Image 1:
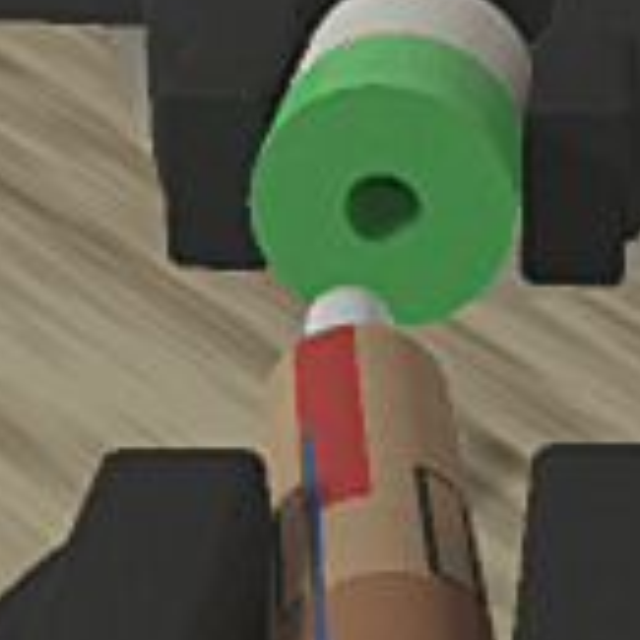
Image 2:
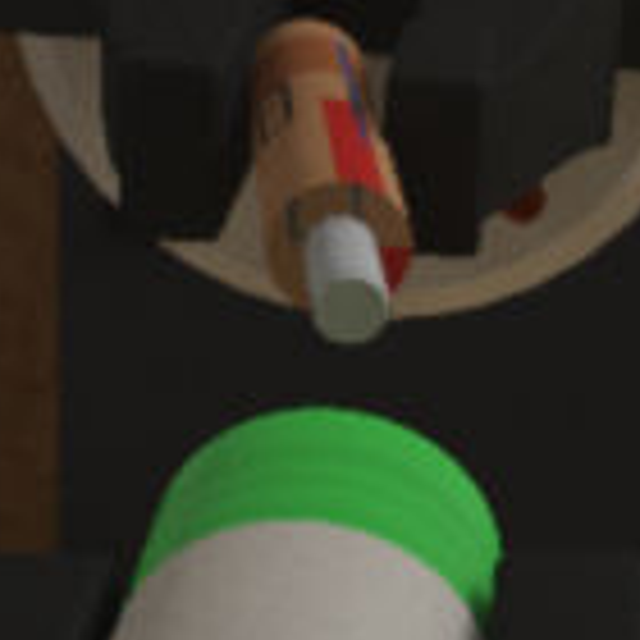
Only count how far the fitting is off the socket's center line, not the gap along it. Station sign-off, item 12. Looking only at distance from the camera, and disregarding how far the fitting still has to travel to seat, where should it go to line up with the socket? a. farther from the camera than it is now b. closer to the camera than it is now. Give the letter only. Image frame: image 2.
a
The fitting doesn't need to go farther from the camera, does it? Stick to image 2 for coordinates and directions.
Yes, it does.
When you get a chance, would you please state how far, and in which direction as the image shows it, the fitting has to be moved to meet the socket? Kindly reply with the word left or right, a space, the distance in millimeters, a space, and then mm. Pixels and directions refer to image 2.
right 1.8 mm
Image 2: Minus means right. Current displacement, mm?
1.8 mm
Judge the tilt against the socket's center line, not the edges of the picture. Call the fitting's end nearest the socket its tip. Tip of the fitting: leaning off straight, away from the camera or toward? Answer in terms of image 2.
Toward
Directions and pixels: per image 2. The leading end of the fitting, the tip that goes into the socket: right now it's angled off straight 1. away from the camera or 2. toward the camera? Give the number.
2
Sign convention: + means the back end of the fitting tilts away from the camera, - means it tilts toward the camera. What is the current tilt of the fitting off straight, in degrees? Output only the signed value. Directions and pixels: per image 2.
+3
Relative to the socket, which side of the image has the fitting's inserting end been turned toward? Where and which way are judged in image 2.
Right
